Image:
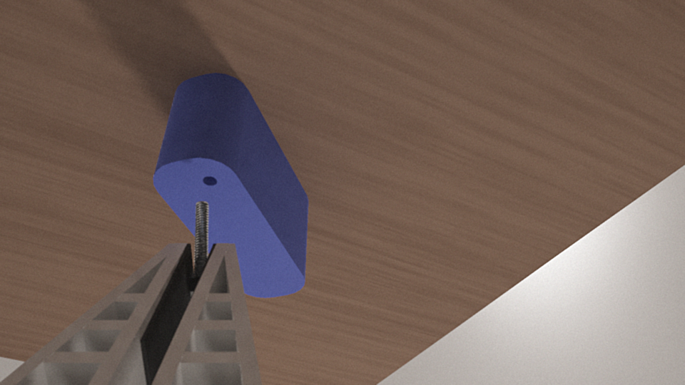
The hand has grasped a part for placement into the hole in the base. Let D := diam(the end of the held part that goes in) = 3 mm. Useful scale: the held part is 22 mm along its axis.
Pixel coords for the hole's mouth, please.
[209, 181]

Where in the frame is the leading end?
[202, 203]

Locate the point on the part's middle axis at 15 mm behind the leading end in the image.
[201, 263]

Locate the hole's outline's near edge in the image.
[210, 176]

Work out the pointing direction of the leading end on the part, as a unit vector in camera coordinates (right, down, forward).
[-0.10, -0.85, 0.52]

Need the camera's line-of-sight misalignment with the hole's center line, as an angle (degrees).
49.6°

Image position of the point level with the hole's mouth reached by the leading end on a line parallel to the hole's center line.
[206, 180]

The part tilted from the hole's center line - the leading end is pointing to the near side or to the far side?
Near side

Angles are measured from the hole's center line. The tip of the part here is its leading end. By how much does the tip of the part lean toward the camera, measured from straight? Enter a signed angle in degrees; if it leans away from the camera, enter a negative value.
7.2°

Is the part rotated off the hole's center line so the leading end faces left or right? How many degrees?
Left, 7.8°

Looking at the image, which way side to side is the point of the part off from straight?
Left
